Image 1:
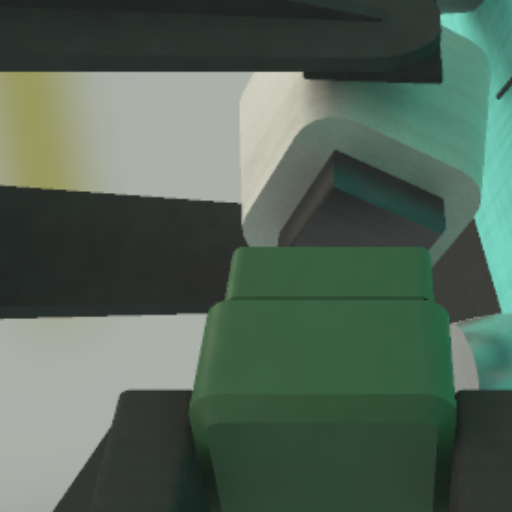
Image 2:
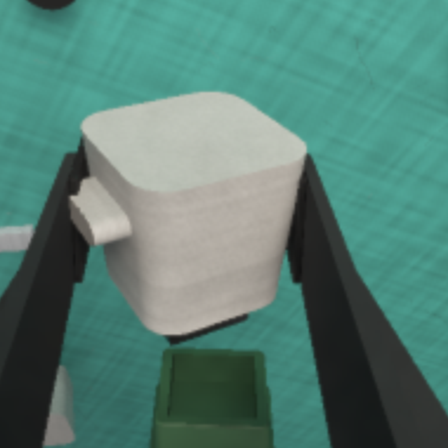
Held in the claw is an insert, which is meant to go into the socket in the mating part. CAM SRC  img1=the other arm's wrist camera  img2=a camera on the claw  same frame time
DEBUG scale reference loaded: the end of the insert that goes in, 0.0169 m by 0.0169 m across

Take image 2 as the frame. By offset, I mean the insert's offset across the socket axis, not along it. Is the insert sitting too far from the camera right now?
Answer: Yes
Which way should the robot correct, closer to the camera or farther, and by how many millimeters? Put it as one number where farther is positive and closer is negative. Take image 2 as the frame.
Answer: -2.6 mm
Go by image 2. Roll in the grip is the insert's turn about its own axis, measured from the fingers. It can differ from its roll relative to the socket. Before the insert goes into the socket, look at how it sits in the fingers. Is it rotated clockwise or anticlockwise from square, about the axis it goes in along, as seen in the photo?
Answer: It's rotated anticlockwise from square.
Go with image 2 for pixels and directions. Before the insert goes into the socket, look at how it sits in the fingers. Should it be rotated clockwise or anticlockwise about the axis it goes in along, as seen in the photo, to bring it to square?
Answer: It should be rotated clockwise.
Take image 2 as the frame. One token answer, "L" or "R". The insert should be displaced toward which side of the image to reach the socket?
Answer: R
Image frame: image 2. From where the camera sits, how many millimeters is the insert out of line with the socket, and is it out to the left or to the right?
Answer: 4.8 mm, to the left
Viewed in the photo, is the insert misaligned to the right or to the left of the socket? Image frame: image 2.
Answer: Left
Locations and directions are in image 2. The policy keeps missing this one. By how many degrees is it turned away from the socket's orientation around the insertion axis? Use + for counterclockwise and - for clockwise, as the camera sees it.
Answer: 29.7°
